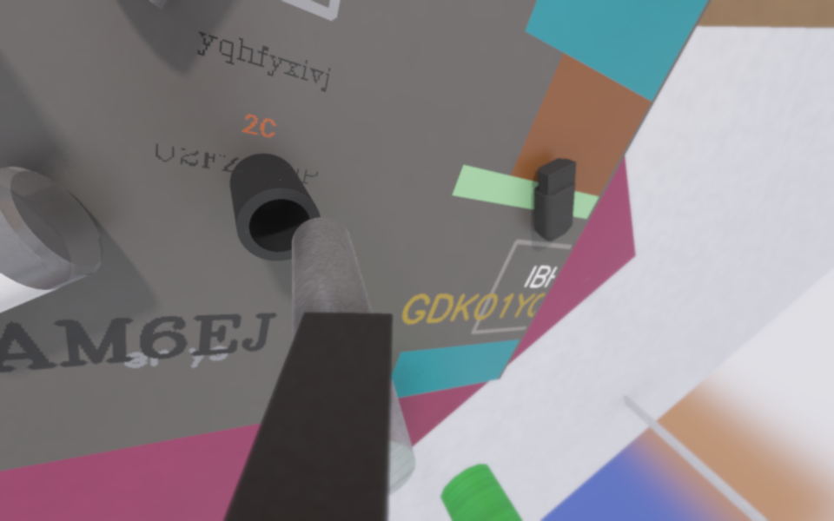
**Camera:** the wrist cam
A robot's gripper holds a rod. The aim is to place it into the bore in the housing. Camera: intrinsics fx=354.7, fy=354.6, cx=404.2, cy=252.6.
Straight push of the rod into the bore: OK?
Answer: No. Tilt the rod's tail end 9° right and 4° away from the camera, pivoting on its leading end. Move the rod 9.5 mm left and 4.4 mm towards the camera. Then slide it straight in.
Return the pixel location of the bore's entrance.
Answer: (281, 226)
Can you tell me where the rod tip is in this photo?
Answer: (322, 243)
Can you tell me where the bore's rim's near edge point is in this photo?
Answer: (268, 201)
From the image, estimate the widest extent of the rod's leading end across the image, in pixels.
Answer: 59
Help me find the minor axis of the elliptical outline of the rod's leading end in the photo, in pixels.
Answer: 50
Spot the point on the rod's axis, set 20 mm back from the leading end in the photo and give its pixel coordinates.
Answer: (327, 279)
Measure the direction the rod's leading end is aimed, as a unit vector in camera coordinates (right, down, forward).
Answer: [-0.26, -0.50, 0.82]
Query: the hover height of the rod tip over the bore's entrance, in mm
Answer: 12.5
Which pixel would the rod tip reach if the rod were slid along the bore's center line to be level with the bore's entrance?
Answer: (312, 226)
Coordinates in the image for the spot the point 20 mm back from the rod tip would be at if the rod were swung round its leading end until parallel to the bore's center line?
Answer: (340, 278)
